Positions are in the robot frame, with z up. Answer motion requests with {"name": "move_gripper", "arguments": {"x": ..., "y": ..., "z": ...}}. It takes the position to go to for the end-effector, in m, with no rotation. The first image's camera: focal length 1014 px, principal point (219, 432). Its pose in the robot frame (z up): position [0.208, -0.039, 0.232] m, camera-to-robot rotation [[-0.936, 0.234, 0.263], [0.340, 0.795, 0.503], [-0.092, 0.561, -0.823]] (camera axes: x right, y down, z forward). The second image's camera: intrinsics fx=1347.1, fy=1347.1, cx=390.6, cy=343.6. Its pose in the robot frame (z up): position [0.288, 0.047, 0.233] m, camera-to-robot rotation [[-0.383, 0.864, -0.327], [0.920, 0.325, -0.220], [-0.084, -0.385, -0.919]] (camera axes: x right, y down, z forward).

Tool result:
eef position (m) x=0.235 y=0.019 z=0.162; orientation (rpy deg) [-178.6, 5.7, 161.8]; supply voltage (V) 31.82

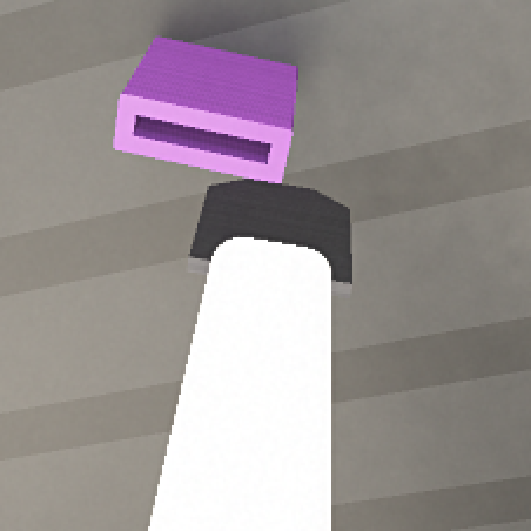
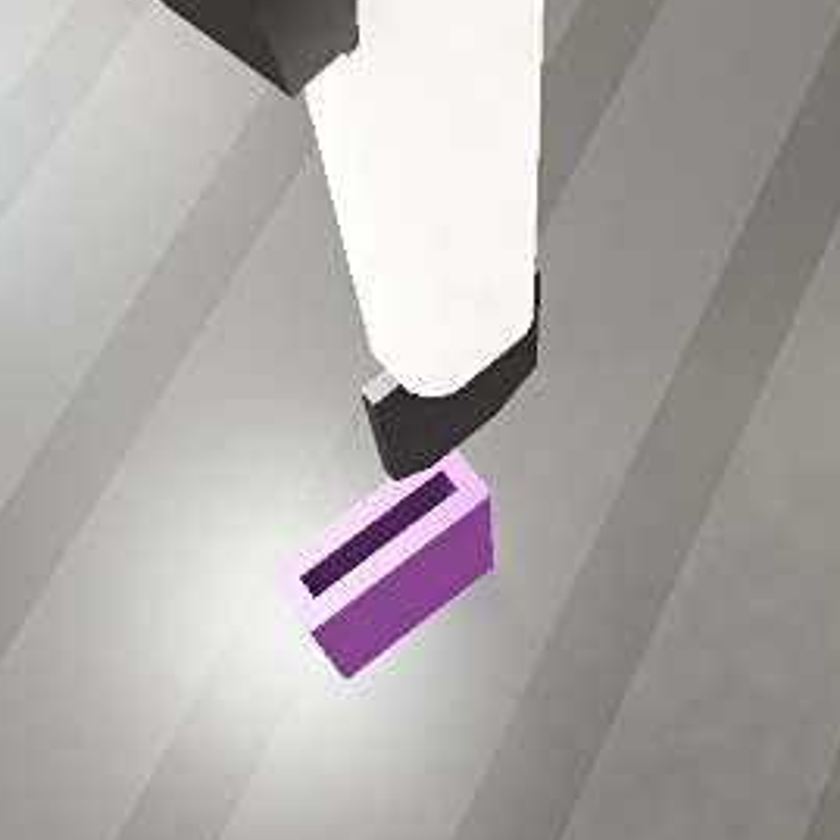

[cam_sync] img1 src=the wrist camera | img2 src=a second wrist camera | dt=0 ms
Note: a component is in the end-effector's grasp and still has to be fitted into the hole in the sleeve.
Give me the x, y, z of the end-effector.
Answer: x=0.235 y=0.019 z=0.162
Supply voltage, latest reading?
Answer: 31.82 V
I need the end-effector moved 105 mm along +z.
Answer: {"name": "move_gripper", "arguments": {"x": 0.235, "y": 0.019, "z": 0.267}}
